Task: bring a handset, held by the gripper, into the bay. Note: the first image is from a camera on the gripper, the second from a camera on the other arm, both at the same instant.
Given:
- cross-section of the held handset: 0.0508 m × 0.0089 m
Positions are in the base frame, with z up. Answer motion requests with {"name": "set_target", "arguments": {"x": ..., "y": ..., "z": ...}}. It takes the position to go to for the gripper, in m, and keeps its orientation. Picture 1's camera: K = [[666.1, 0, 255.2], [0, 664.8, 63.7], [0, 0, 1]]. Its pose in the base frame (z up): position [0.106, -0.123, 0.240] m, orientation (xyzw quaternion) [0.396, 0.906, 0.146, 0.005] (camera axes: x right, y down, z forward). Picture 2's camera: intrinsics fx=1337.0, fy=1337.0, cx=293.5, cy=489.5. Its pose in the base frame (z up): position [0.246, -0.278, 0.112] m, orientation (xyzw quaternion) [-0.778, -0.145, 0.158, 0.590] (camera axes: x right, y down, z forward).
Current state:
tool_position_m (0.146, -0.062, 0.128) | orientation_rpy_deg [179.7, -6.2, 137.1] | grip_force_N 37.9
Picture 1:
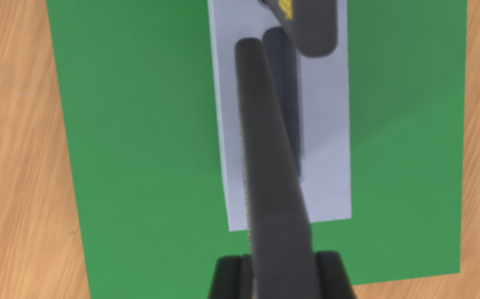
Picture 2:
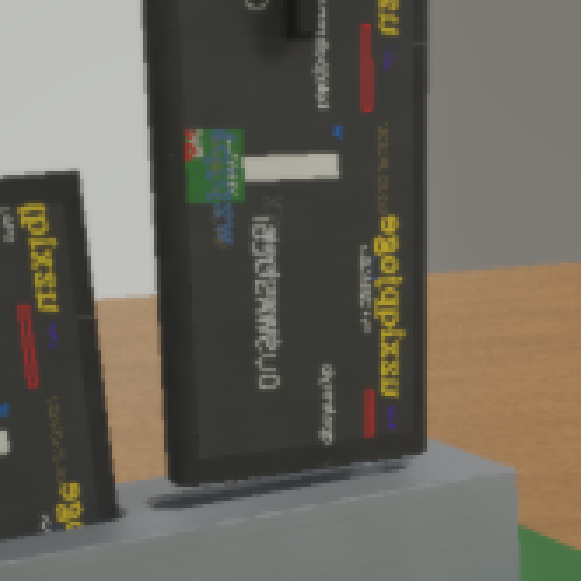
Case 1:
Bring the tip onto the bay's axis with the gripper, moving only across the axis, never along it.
{"name": "set_target", "arguments": {"x": 0.139, "y": -0.056, "z": 0.128}}

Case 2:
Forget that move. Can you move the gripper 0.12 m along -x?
{"name": "set_target", "arguments": {"x": 0.026, "y": -0.062, "z": 0.128}}

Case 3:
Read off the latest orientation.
[179.7, -6.2, 137.1]
